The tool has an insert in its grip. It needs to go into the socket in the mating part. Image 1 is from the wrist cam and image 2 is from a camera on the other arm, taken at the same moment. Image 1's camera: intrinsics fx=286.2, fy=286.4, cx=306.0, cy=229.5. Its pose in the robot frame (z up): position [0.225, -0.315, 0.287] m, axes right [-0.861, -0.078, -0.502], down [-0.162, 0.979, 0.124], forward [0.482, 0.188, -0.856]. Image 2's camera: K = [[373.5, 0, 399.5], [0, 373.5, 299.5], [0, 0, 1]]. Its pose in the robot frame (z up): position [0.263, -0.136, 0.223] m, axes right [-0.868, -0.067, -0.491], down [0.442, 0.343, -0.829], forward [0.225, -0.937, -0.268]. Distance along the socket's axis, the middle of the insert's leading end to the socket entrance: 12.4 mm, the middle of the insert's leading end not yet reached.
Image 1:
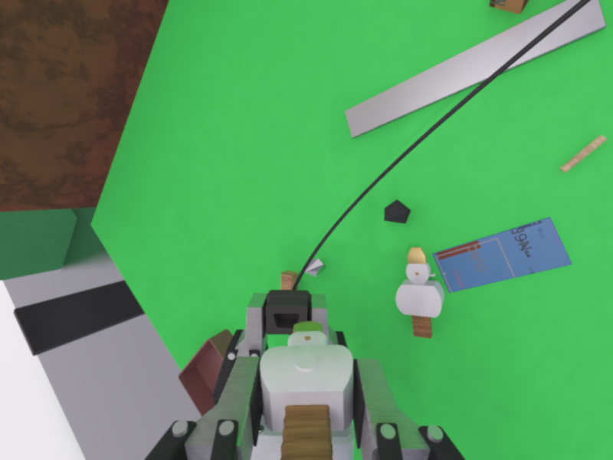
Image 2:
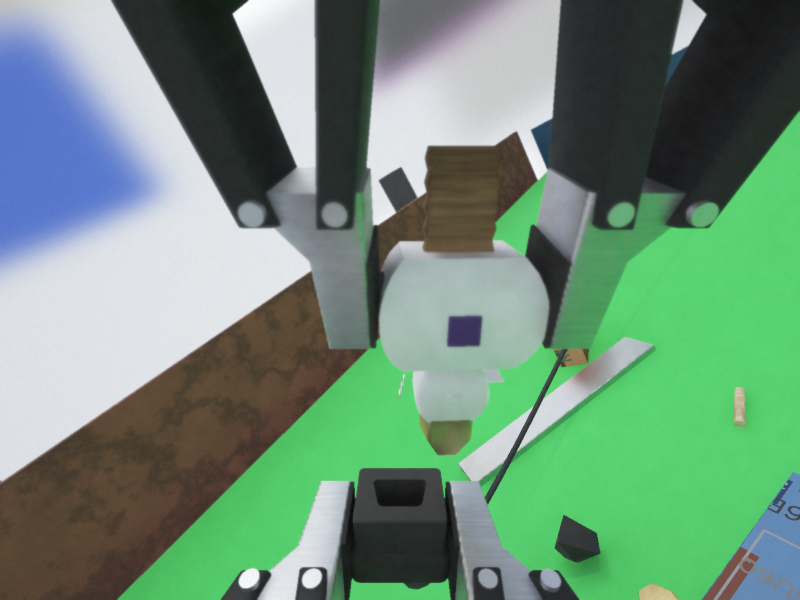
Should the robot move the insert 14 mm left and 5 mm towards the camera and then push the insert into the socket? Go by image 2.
No. Twist the insert 2.9° clockwise, as seen from its rear end. Then make that move, and guide it straight in.
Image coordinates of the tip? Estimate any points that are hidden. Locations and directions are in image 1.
[308, 324]
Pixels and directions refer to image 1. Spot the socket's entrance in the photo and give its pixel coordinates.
[286, 320]
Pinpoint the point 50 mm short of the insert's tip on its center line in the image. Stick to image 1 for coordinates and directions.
[307, 388]
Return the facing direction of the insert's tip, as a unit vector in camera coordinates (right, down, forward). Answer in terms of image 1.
[0.01, -0.21, 0.98]
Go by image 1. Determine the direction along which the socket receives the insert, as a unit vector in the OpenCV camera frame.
[0.01, -0.18, 0.98]
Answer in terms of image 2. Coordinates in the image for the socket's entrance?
[400, 492]
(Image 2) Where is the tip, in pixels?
[446, 449]
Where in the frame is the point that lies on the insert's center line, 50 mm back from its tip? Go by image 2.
[455, 295]
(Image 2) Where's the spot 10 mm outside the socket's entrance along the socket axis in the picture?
[400, 466]
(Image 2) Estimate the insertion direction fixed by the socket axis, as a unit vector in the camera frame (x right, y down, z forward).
[0.00, 0.94, 0.34]
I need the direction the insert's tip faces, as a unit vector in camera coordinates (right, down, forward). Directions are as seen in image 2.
[0.00, 0.93, 0.37]
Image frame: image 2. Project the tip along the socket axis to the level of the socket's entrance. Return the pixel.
[444, 481]
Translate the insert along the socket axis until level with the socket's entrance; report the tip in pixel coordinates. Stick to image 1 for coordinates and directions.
[308, 314]
